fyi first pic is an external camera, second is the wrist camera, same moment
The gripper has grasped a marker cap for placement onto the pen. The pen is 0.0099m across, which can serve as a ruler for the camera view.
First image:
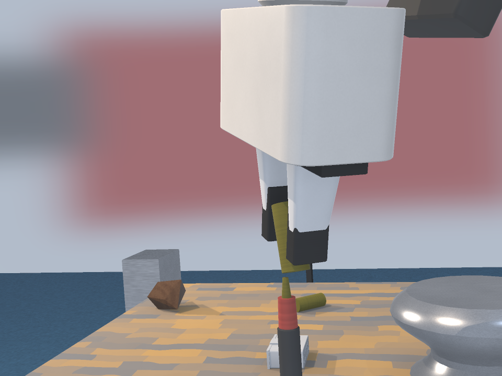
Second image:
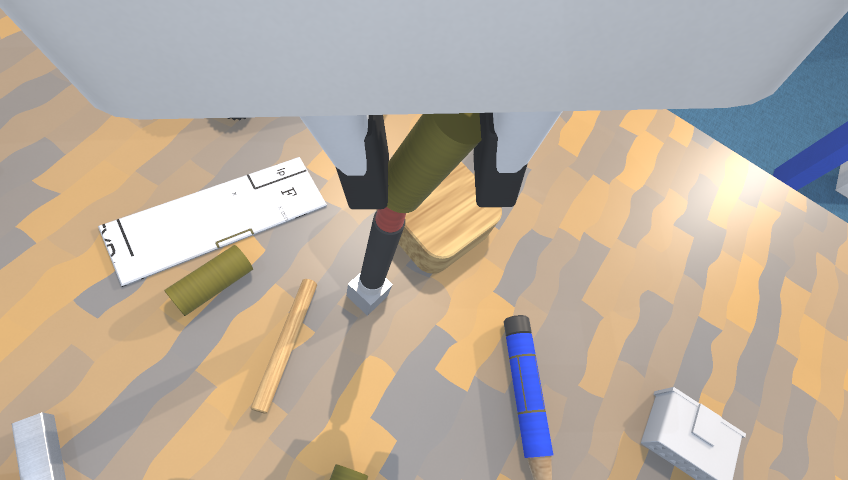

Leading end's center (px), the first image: (296, 271)
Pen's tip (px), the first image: (285, 277)
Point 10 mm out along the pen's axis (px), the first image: (284, 258)
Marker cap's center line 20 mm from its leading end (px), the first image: (289, 232)
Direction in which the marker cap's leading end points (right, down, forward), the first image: [0.15, 0.97, -0.18]
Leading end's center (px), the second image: (398, 191)
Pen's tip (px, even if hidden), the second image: (401, 180)
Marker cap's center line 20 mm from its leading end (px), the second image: (429, 153)
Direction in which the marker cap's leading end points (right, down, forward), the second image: [-0.44, 0.39, 0.81]
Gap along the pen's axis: 2.6 mm
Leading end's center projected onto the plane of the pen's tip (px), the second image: (397, 195)
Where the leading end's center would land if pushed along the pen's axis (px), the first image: (296, 276)
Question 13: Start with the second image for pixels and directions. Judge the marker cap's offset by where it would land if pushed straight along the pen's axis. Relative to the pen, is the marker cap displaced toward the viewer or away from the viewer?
Toward the viewer
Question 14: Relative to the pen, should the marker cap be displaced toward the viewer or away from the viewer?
Away from the viewer
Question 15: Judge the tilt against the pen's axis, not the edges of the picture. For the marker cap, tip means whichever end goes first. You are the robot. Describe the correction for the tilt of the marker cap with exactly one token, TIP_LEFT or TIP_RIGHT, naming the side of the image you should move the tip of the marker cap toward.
TIP_RIGHT
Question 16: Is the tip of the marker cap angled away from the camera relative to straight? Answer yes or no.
no
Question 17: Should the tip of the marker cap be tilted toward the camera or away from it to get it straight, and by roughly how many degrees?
Away from the camera, 3.5°
